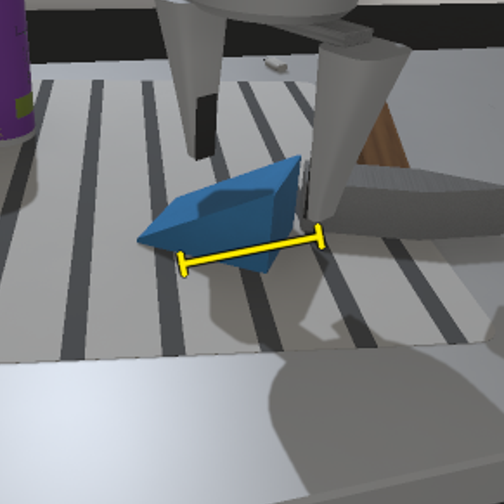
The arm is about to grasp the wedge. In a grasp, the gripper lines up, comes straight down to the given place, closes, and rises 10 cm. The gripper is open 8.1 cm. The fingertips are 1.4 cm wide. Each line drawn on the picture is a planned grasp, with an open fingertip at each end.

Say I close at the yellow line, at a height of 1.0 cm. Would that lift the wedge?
No.
